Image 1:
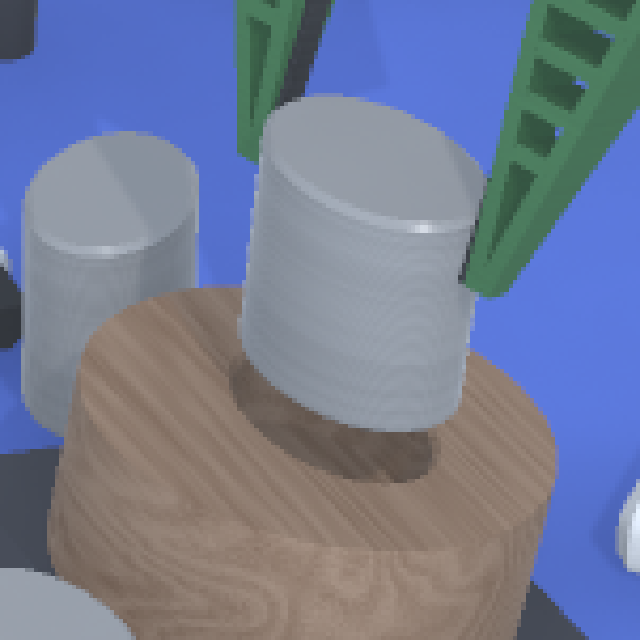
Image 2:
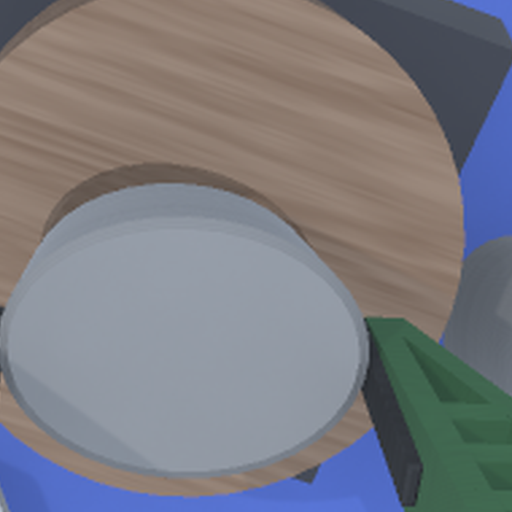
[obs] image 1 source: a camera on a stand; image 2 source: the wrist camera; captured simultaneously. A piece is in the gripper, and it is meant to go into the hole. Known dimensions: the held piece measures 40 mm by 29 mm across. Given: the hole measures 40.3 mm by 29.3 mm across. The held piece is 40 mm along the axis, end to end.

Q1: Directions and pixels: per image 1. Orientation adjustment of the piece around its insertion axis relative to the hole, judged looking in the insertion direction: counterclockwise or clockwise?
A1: clockwise
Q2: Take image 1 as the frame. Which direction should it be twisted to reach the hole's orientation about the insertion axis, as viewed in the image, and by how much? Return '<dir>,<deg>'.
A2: clockwise,17
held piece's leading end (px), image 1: (348, 366)
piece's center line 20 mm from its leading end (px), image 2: (176, 316)
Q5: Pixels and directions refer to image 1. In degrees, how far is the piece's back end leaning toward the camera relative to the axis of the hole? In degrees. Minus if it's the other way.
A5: 8
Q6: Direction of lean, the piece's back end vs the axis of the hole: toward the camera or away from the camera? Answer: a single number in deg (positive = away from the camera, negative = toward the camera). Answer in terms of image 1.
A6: -8
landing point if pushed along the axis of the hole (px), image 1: (336, 418)
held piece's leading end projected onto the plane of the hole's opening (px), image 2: (169, 266)
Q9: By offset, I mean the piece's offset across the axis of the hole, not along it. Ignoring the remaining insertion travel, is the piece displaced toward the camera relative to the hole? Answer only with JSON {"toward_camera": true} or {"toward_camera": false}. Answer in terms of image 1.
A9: {"toward_camera": true}
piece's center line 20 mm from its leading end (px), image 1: (362, 264)
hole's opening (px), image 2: (181, 273)
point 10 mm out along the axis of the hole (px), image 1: (345, 358)
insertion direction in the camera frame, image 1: [-0.17, 0.90, 0.39]
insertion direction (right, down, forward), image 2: [0.05, -0.38, 0.93]
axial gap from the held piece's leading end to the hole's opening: 10 mm
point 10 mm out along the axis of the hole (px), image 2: (184, 296)
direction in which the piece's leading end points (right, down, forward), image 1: [-0.07, 0.86, 0.51]
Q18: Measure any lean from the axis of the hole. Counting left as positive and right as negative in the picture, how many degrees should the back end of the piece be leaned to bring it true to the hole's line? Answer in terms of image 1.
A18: -4°
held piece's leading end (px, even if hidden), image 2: (172, 287)
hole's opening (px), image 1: (333, 411)
